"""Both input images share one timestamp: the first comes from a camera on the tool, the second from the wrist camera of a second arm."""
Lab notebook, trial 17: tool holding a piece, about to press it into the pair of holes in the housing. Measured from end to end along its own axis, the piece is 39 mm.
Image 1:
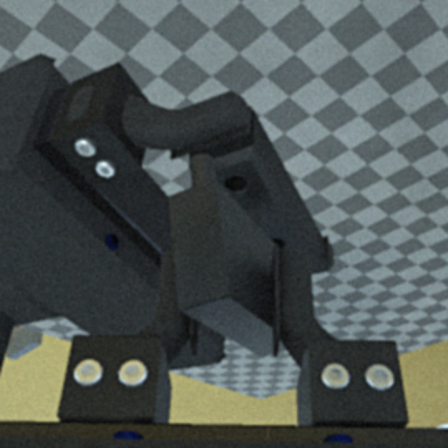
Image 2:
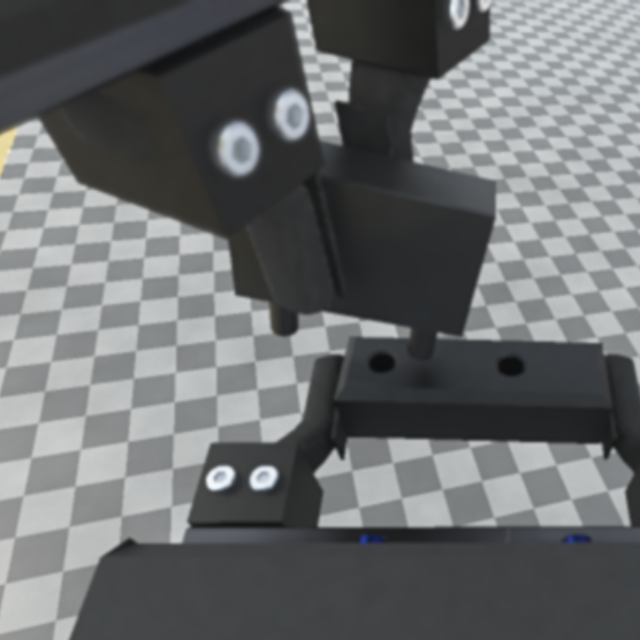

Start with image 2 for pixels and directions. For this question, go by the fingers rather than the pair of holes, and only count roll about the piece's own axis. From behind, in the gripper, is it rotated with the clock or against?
against

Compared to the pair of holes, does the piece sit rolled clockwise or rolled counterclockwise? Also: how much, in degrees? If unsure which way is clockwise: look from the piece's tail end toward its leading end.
0°

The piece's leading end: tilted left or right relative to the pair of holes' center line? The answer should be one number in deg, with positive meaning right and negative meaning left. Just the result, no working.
-13

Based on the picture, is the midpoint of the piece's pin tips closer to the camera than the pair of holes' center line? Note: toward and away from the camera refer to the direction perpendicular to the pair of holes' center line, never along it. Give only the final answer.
No

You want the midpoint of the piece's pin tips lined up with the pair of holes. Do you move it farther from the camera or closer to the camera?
Closer
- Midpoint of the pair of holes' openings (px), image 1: (256, 217)
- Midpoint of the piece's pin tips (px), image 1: (227, 188)
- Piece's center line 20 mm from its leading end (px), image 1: (237, 258)
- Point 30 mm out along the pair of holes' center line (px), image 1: (257, 307)
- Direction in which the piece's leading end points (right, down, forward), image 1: [-0.13, -0.90, 0.41]
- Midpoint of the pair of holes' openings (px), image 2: (446, 362)
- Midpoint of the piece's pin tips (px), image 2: (353, 341)
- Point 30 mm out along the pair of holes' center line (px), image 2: (439, 247)
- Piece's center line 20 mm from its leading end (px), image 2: (359, 263)
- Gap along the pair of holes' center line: 5.7 mm
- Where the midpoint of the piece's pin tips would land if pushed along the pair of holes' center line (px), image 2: (357, 359)
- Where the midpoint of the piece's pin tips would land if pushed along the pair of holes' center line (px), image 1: (227, 172)

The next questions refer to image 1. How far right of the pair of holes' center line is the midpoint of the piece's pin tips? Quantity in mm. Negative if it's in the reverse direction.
-7.9

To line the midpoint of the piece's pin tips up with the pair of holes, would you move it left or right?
Right

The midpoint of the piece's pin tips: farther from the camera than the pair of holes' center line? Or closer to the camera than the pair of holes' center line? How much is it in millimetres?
17.5 mm closer

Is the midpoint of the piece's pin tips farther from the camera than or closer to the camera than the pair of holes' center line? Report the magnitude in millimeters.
17.5 mm closer
